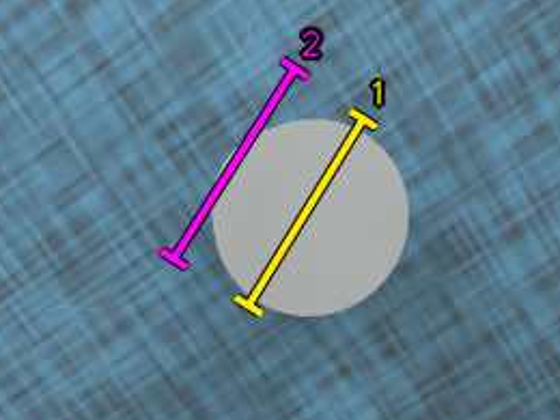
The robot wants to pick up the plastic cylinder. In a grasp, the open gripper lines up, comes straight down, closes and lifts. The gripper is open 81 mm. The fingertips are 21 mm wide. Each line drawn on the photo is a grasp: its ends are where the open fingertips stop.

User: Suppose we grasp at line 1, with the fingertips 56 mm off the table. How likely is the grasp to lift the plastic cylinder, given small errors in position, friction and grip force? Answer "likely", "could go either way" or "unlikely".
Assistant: likely
